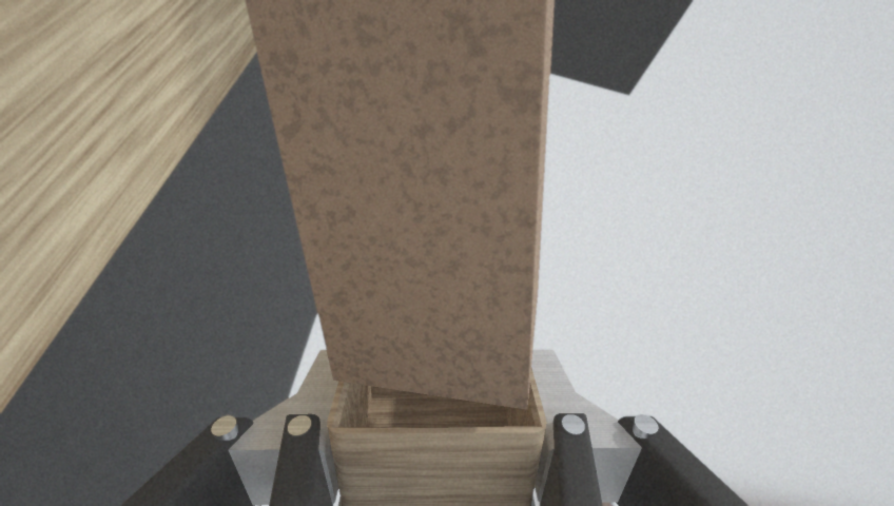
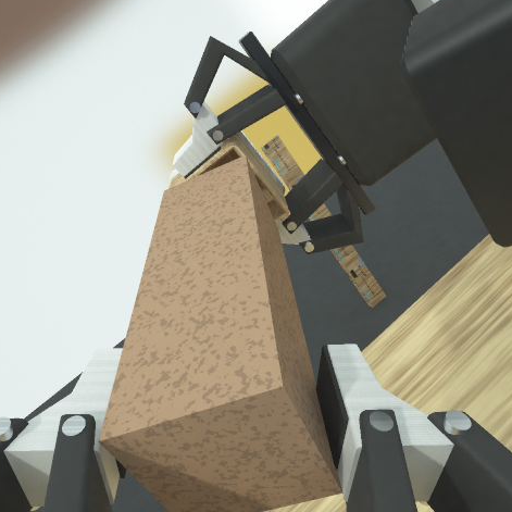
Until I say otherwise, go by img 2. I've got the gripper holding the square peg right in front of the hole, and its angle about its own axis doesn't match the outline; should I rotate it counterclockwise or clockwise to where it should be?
Rotate it 15° counterclockwise.
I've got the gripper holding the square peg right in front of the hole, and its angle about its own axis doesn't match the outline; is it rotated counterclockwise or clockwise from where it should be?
It's rotated 15° clockwise from where it should be.
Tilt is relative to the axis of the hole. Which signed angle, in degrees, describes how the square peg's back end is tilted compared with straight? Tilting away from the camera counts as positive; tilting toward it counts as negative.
+4°
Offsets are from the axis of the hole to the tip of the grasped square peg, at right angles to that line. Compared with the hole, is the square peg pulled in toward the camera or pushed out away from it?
Pulled in
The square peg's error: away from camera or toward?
Toward the camera.
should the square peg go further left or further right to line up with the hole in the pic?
further right
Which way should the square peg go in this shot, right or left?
It should go right.
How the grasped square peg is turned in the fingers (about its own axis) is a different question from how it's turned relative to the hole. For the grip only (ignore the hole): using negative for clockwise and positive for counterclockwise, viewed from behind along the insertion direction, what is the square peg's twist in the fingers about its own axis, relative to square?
23°
